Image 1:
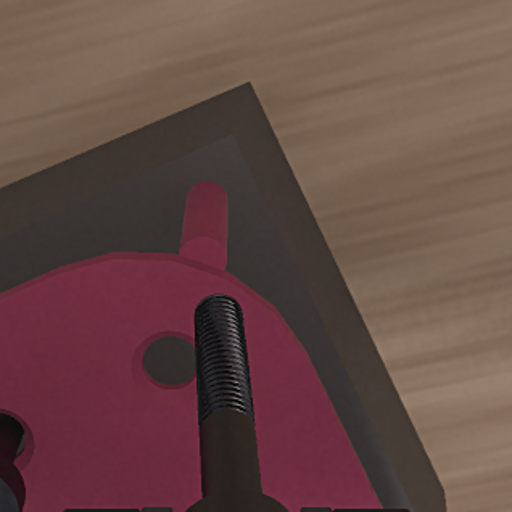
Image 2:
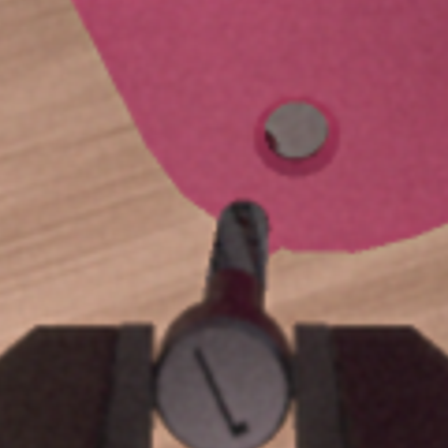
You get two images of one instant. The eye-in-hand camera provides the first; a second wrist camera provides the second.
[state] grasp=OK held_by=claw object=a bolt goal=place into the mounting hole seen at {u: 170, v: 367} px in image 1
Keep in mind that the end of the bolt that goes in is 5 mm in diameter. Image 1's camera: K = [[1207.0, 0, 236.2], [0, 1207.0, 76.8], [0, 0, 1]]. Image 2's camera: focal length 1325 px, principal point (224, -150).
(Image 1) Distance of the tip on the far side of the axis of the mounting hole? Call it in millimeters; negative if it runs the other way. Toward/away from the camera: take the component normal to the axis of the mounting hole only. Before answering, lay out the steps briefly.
Image 1: tip at (218, 313), mounting hole at (170, 367)
Image 2: tip at (243, 224), mounting hole at (297, 137)
Let g be the gap along the axis, d the offset away from image 1's camera, and s the offset to the right in image 1
s ≈ 4.4 mm
In image 1 it looks -5.7 mm out along the axis: 0.44 g + 0.9 d - 0.04 s = -5.7
In image 2 it looks 7.3 mm out along the axis: 0.42 g - 0.89 d - 0.19 s = 7.3
Solving: g = 3.1 mm, d = -7.7 mm
Answer: -7.7
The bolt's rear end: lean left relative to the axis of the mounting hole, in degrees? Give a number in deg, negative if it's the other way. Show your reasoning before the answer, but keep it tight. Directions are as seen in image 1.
Tip at (218, 313)
20 mm back along its center line: (228, 447)
If it were straight, that would be at (214, 410)
The difference has a component of 17.0 px right
At about 11.95 px/mm, that's 17.0 / 11.95 = 1.4 mm
Its rear end leans asin(1.4 / 20) = 4° that way, so its tip points left
Answer: -4
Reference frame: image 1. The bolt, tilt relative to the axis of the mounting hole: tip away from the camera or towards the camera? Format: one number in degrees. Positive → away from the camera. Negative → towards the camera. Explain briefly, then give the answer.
If it were straight, the bolt would be seen about 23° from end-on
It's seen about 34° from end-on
Its rear end leans 34 - 23 = 11° away from the camera, so its tip points towards the camera
Answer: -11
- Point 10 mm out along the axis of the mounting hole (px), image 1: (164, 414)
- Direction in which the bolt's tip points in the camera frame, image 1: [-0.06, -0.38, 0.92]
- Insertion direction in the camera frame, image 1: [0.00, -0.21, 0.98]
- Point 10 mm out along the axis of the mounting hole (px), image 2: (303, 186)
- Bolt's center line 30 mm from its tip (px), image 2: (225, 361)
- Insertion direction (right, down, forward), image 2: [0.00, -0.21, 0.98]
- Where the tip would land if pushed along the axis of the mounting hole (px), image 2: (243, 208)
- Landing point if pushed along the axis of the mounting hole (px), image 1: (218, 301)
